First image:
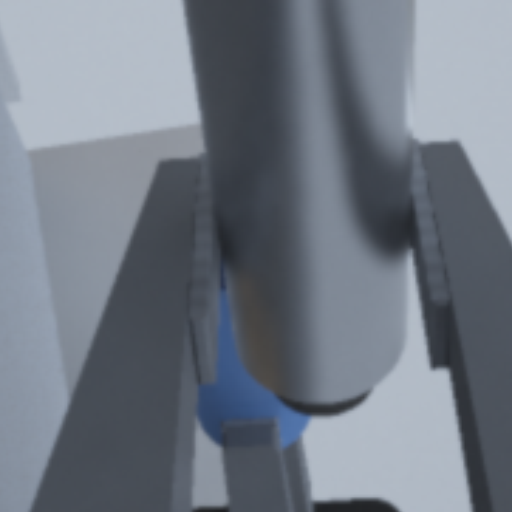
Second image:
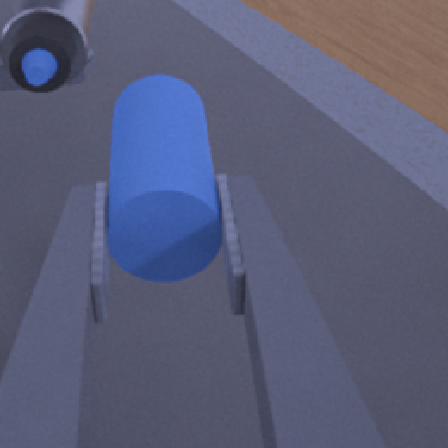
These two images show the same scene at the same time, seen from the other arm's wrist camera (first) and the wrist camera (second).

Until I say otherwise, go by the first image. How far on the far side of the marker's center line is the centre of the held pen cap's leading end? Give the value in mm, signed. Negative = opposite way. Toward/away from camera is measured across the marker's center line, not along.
25.5
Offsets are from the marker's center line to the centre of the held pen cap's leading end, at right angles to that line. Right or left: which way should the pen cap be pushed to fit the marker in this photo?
It should be pushed to the right.
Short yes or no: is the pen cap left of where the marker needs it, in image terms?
Yes
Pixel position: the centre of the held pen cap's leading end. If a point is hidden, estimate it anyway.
(234, 243)
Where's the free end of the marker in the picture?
(324, 392)
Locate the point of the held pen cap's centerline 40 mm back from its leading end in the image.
(253, 395)
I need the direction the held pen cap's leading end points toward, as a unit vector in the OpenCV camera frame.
[-0.07, -0.73, -0.68]
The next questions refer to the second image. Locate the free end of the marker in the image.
(36, 76)
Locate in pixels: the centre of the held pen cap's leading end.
(158, 115)
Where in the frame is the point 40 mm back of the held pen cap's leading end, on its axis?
(164, 228)
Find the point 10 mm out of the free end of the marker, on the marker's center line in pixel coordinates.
(30, 97)
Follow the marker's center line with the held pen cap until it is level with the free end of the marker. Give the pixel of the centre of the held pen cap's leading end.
(158, 114)
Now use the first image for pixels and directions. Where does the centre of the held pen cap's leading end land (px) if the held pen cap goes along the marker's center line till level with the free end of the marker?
(234, 242)
